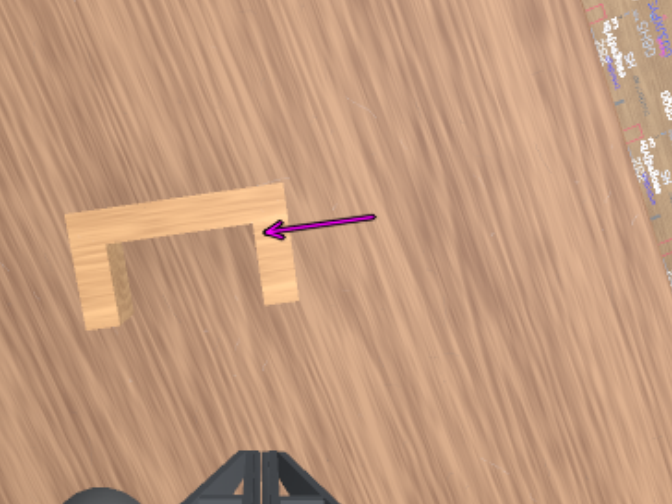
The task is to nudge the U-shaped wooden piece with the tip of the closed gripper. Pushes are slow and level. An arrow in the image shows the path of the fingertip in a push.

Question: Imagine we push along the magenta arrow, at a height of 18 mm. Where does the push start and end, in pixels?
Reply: From (373, 217) to (266, 232)

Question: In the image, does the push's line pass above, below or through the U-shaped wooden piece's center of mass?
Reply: Through it

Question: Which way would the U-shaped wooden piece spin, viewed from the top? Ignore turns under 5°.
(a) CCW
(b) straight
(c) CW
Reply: b
